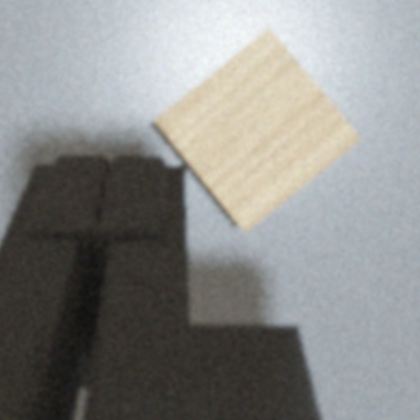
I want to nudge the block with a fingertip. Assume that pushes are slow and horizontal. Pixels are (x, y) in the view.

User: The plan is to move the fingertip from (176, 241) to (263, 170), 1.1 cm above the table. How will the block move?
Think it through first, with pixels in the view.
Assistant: In the view, it goes mostly right.
The center of mass is at (253, 128).
The push's line passes below the center of mass.
Pushing right, below the center of mass, turns it counterclockwise.
Answer: It slides, and turns counterclockwise by about 40° (seen from above).
